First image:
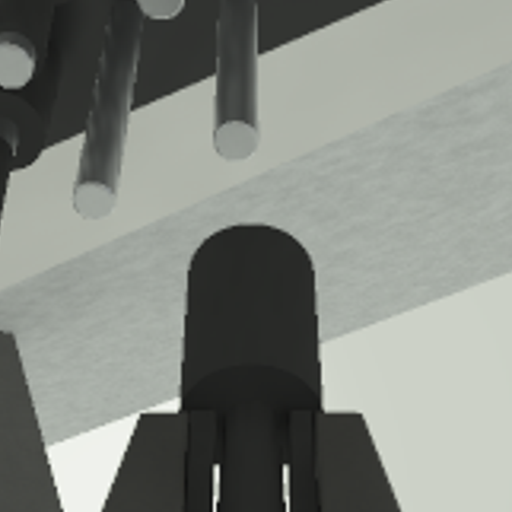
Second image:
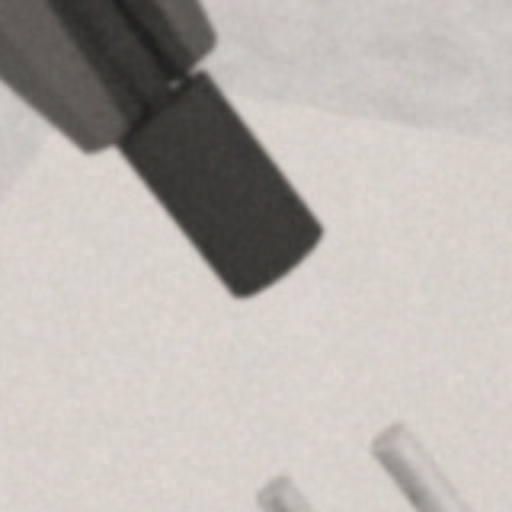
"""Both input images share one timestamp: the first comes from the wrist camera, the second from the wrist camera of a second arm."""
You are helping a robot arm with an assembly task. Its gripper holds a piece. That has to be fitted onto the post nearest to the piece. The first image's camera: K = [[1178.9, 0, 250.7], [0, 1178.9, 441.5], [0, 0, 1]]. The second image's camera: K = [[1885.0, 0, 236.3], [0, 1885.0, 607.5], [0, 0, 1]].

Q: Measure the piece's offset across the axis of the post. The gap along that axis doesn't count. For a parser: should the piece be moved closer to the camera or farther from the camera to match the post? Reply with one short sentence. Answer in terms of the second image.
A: It should be moved farther from the camera.
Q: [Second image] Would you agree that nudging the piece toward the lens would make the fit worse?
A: Yes
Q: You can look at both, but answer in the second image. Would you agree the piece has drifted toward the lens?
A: Yes
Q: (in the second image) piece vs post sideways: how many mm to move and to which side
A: 2.4 mm, left
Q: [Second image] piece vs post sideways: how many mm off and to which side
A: 2.4 mm, right
